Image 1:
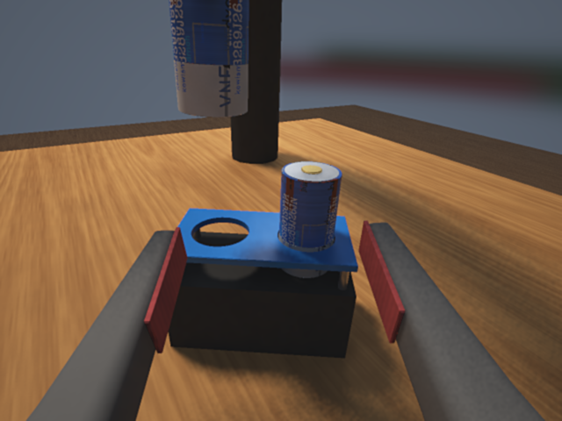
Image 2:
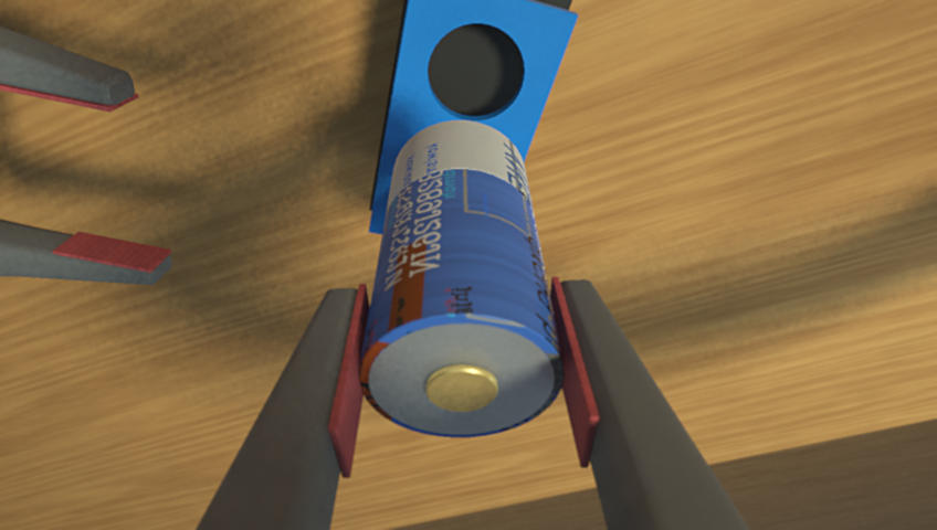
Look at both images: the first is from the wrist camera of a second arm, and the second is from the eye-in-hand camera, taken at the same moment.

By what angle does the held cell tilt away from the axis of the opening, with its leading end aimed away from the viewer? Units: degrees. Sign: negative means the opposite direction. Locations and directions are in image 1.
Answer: 1

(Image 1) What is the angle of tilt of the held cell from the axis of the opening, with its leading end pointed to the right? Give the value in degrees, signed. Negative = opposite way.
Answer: -1

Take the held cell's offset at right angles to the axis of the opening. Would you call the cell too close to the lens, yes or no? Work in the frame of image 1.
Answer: Yes

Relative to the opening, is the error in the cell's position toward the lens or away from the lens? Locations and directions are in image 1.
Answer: Toward the lens

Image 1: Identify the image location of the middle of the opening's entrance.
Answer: (220, 230)

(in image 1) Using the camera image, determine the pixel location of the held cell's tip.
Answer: (213, 109)

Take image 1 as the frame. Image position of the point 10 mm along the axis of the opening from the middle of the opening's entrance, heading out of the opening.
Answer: (219, 216)

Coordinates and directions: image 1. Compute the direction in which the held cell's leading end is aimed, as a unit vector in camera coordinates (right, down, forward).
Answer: [-0.06, 0.88, 0.48]

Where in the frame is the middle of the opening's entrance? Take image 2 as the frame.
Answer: (476, 75)

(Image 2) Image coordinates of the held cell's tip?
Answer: (459, 181)

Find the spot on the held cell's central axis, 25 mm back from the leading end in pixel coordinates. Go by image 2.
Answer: (460, 244)

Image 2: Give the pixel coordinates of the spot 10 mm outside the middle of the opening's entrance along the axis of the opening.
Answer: (477, 85)

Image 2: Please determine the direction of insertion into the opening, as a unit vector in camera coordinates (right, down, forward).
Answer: [-0.04, -0.65, 0.76]

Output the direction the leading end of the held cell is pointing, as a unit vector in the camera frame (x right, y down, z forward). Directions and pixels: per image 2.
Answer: [-0.02, -0.66, 0.75]

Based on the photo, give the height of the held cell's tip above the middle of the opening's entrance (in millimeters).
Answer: 73 mm

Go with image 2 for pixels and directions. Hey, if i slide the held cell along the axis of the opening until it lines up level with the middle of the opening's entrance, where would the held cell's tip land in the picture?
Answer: (454, 74)

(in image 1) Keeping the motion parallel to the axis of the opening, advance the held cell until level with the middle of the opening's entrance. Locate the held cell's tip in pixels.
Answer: (220, 237)

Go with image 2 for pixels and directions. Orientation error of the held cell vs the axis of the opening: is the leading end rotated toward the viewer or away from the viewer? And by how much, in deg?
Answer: Toward, 1 deg

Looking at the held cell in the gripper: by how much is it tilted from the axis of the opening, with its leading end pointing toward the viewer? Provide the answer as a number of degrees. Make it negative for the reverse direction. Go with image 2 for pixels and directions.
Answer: 1
